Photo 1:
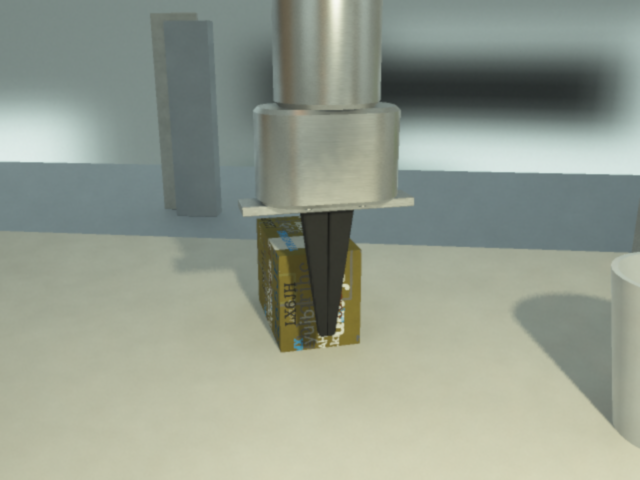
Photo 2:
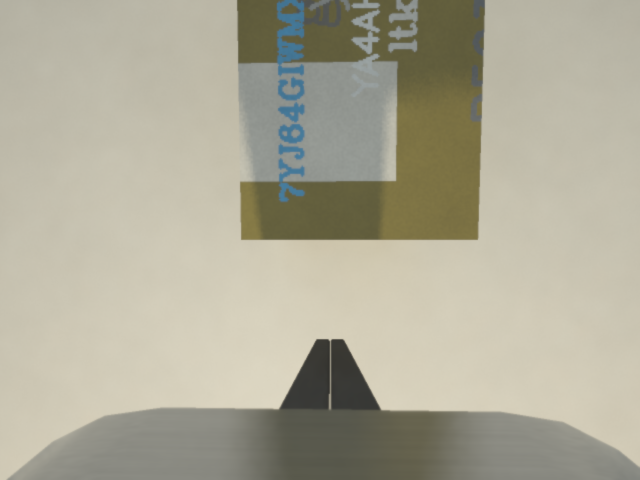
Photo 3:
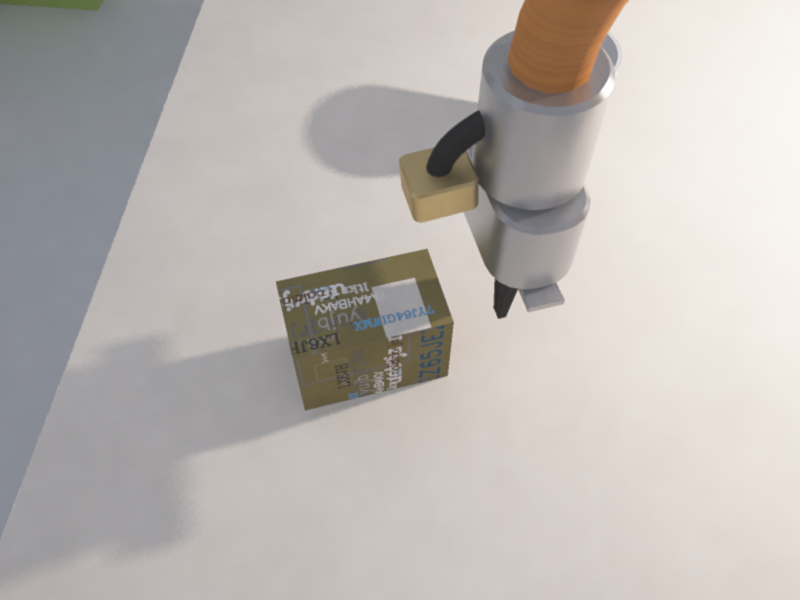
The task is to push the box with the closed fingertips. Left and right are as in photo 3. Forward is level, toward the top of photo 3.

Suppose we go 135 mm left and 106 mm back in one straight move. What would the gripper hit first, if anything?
The box
